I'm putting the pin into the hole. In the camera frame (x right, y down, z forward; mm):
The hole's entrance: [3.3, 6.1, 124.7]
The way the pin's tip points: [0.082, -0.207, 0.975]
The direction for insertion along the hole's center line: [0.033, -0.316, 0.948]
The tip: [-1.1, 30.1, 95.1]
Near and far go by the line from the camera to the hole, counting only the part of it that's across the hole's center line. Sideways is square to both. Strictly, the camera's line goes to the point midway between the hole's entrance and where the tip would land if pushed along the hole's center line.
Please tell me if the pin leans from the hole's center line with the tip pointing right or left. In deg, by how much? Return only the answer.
3° right
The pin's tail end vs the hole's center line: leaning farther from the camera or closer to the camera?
closer
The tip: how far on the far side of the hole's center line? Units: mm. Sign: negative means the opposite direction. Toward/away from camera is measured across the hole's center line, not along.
13.5
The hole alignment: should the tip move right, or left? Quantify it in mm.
2.7 mm right
